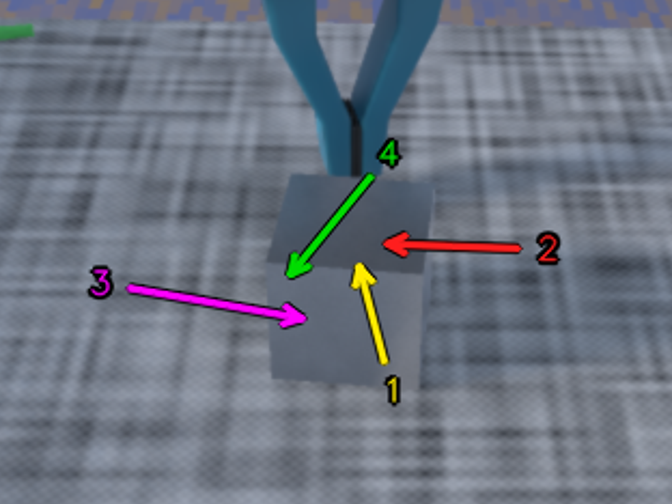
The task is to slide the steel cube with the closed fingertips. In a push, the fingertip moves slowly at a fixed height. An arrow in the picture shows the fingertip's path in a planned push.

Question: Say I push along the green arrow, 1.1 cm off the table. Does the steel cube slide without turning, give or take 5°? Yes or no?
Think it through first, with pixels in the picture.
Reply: The push goes from (370, 176) to (290, 274).
In the picture, it goes mostly down.
The center of mass is at (354, 279). Projected to the push's height, it's at (354, 299).
The push's line passes left of the center of mass.
Pushing down, left of the center of mass, turns it counterclockwise.
Answer: No
